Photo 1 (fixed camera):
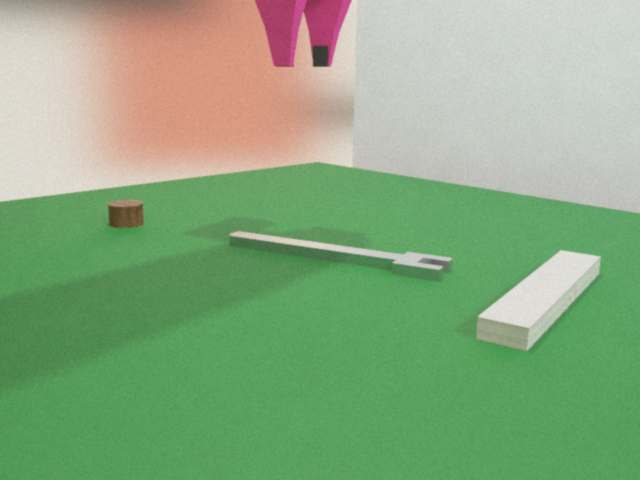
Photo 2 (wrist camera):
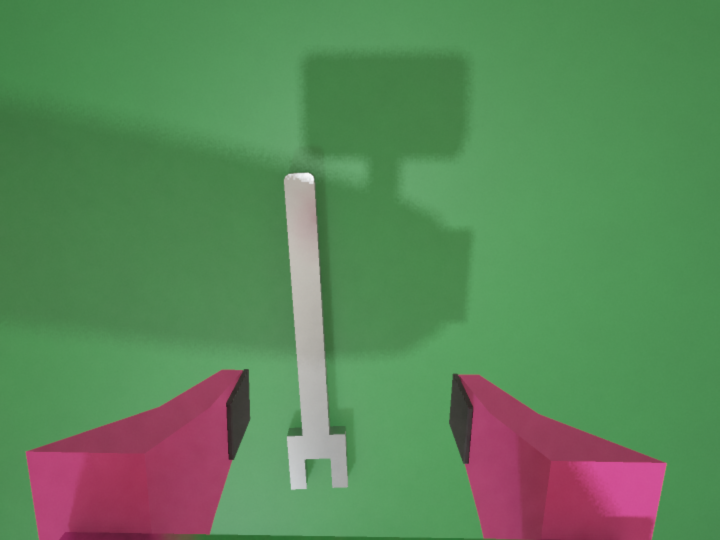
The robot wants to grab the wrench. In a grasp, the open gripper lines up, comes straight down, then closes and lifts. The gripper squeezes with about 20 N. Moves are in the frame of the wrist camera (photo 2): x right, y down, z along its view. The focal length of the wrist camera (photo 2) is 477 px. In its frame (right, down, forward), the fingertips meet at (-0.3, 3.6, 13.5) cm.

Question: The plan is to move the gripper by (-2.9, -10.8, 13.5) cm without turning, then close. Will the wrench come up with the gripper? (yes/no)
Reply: no

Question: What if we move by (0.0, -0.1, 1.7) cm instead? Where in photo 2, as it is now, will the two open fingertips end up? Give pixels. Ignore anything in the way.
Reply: (262, 375) and (440, 379)

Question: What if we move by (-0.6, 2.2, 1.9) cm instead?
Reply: (244, 447) and (421, 451)

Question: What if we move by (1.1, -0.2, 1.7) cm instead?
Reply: (296, 372) and (474, 376)

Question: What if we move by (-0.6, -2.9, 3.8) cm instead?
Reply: (255, 286) and (413, 289)
